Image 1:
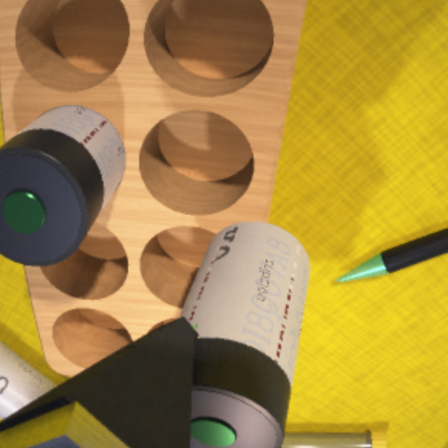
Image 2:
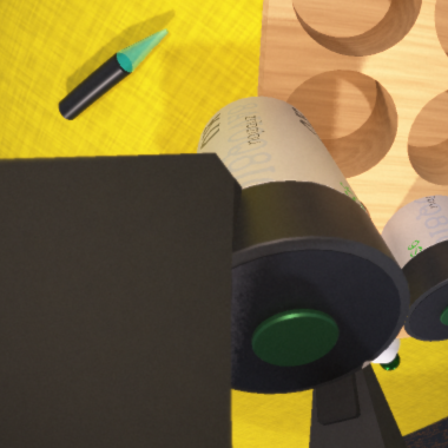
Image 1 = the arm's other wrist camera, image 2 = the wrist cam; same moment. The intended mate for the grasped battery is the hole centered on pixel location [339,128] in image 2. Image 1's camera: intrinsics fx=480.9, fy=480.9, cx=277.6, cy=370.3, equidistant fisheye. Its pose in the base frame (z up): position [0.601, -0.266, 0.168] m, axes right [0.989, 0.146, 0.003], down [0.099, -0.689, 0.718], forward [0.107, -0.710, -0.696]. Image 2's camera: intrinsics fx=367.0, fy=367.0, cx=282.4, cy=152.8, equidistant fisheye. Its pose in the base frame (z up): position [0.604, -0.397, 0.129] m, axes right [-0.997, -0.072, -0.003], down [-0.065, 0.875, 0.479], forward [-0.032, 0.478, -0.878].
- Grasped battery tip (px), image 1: (257, 264)
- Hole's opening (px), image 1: (189, 270)
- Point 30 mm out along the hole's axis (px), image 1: (174, 330)
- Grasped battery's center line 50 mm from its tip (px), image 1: (222, 391)
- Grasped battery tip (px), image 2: (258, 154)
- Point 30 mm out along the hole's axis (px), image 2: (358, 189)
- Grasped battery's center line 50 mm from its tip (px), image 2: (283, 281)
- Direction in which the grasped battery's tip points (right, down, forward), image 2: [-0.14, -0.39, 0.91]
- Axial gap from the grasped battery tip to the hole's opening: 4.1 mm
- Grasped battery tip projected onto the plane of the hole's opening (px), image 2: (259, 147)
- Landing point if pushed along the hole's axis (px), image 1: (258, 257)
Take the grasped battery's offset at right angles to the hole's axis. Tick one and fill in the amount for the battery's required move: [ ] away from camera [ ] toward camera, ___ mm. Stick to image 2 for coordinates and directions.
Toward camera, 4.0 mm
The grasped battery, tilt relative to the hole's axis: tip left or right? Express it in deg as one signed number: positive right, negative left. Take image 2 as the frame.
-8
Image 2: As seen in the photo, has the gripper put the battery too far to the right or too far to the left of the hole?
It has put it too far to the left.
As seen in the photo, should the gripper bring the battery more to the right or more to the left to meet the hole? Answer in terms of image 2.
It should bring it more to the right.
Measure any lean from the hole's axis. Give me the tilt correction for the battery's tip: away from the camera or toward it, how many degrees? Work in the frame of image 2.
Toward the camera, 5°
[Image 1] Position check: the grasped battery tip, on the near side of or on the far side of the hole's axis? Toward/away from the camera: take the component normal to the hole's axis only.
Near side
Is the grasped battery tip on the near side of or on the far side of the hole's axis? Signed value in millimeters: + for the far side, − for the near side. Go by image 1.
-8.9
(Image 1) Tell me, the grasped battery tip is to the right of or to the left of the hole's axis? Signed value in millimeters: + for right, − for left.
21.5
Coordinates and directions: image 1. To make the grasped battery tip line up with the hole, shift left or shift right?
Left
